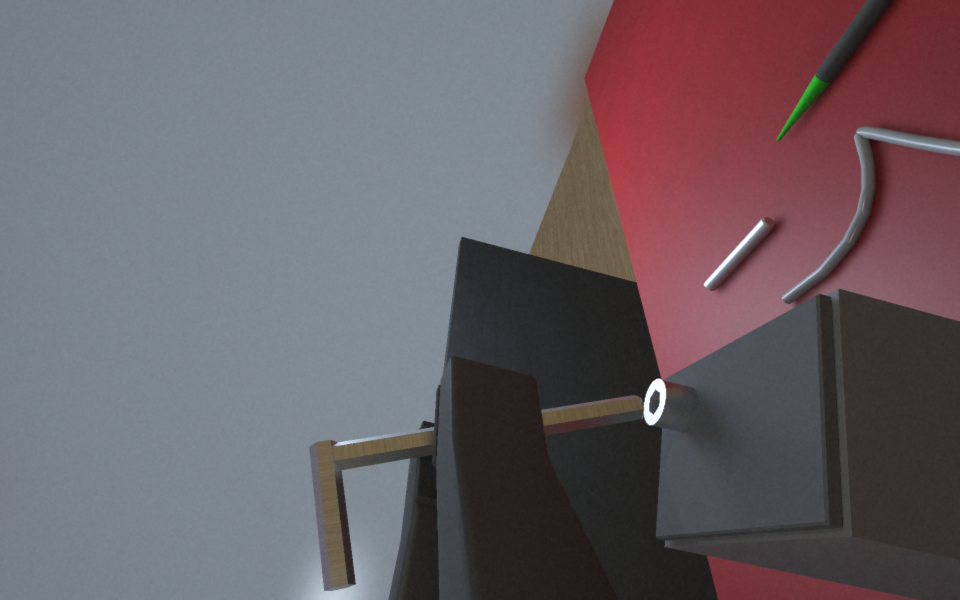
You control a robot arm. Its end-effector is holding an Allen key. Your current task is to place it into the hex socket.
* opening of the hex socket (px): (654, 401)
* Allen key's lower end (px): (639, 406)
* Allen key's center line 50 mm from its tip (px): (435, 440)
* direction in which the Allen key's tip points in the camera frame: [0.96, -0.11, 0.24]
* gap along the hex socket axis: 3.7 mm
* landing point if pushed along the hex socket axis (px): (653, 410)
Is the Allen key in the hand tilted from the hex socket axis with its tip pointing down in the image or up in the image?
up
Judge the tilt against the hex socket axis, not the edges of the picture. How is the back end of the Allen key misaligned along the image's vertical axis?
Tilted down
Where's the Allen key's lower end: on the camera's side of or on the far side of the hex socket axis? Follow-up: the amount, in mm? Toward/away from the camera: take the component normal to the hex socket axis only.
camera's side, 0.5 mm
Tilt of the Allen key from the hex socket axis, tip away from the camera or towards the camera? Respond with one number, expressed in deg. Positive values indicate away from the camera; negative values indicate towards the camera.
6
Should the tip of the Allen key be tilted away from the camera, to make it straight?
No
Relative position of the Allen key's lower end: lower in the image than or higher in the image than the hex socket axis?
lower
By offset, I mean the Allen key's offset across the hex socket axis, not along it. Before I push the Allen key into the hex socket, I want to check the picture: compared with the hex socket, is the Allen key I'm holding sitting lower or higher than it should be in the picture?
lower
